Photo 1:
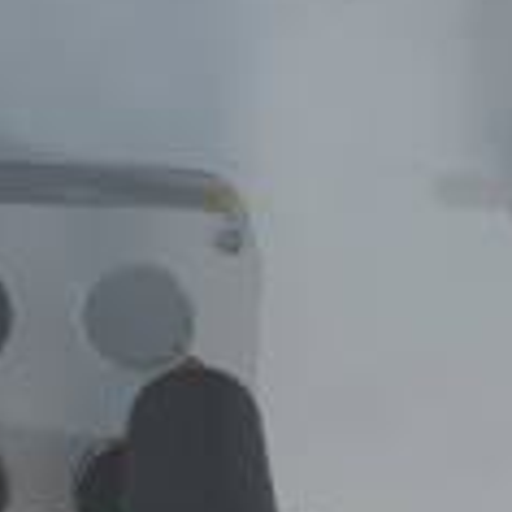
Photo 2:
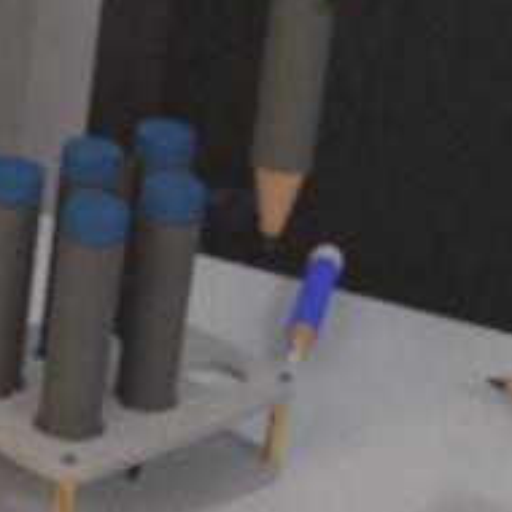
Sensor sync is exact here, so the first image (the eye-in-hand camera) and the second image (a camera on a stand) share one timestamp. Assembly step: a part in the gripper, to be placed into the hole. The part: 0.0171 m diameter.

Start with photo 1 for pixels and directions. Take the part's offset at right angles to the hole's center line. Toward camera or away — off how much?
5.7 mm toward the camera.

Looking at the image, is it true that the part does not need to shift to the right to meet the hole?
Yes

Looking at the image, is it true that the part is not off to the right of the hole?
No

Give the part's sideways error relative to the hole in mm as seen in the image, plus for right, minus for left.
+8.0 mm
